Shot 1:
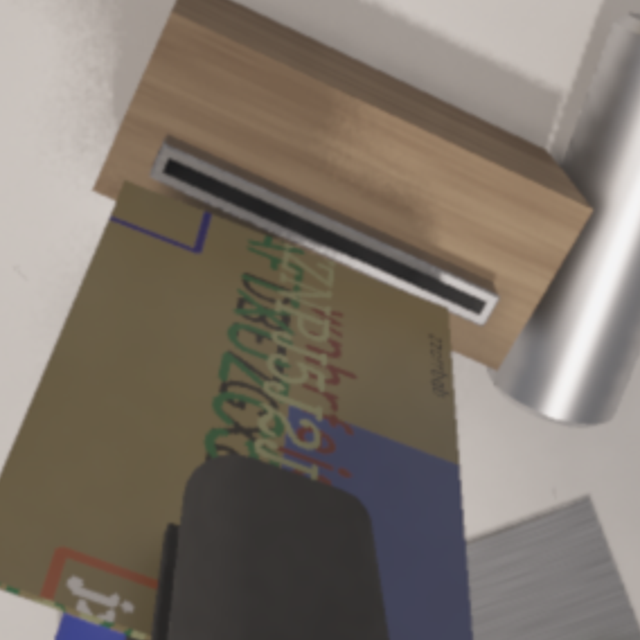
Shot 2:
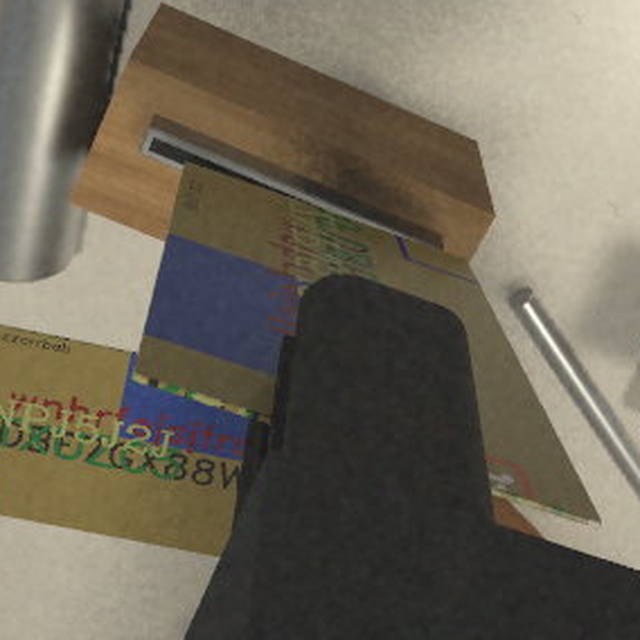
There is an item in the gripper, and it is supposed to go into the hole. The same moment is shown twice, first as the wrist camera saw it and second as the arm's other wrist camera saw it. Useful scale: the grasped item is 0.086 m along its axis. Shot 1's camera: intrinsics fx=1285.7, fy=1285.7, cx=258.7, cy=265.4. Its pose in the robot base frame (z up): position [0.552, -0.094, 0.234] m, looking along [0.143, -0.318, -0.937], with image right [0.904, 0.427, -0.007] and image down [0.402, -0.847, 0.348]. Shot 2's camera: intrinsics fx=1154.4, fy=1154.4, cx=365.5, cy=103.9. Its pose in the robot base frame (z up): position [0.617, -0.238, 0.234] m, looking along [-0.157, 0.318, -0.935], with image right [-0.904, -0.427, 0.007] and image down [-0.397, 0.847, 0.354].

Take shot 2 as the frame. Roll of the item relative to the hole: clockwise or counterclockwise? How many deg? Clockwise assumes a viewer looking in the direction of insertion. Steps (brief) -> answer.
Across its tip, its midline runs from [192, 165] to [458, 258]
Matched to the hole, that would run from [195, 157] to [455, 265]
So it's rolled about 3° counterclockwise
Answer: Counterclockwise, 3 degrees

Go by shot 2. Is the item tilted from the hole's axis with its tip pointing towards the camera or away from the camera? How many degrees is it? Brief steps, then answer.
If it were straight, the item would be seen about 26° from end-on
It's seen about 18° from end-on
Its back end leans 26 - 18 = 8° towards the camera, so its tip points away from the camera
Answer: Away, 8 degrees

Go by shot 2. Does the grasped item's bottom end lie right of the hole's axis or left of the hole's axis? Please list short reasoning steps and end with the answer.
Tip at [328, 213], hole at [294, 203]
Gap along the axis ≈ 3.8 mm
Pushed straight in, it lands at [328, 203]
Its miss has a component of 34.5 px right
Scale that way ≈ 5.49 px/mm
Offset = 34.5 / 5.49 = 6.3 mm
Answer: Right

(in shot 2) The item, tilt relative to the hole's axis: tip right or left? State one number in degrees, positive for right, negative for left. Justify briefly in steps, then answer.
Tip at [328, 213]
20 mm back along its center line: [335, 249]
If it were straight, that would be at [325, 267]
The difference has a component of 8.5 px right
At about 6.15 px/mm, that's 8.5 / 6.15 = 1.4 mm
Its back end leans asin(1.4 / 20) = 4° that way, so its tip points left
Answer: -4
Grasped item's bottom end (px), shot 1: [287, 246]
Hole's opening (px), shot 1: [327, 238]
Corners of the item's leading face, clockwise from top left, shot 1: [133, 182], [440, 303], [437, 308], [131, 187]
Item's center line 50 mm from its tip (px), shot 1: [258, 441]
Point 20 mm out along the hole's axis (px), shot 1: [333, 284]
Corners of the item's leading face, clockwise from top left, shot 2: [193, 163], [459, 256], [457, 261], [191, 167]
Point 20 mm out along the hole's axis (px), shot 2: [287, 256]
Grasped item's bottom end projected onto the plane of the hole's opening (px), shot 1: [287, 238]
